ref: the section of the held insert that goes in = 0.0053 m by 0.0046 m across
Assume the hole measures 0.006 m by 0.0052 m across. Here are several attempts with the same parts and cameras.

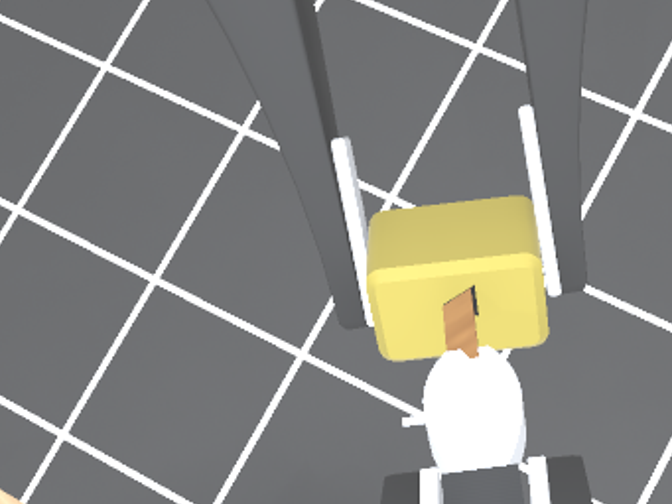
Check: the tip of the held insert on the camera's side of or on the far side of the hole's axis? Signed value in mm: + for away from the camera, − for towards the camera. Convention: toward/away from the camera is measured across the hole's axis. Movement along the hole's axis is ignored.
-1.3

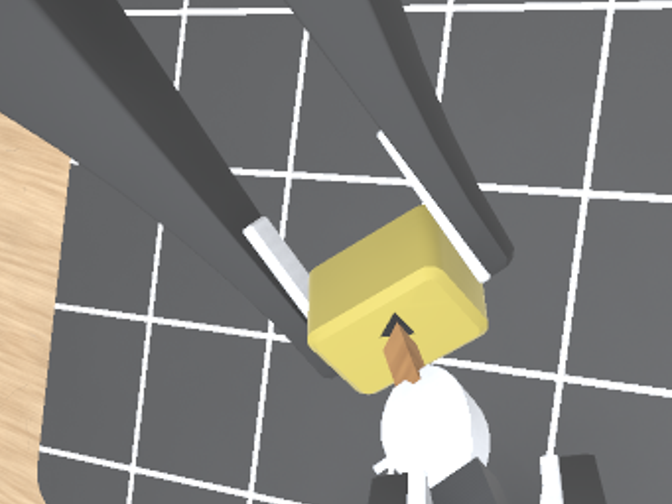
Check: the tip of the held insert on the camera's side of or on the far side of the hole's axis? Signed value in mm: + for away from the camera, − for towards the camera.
-8.5
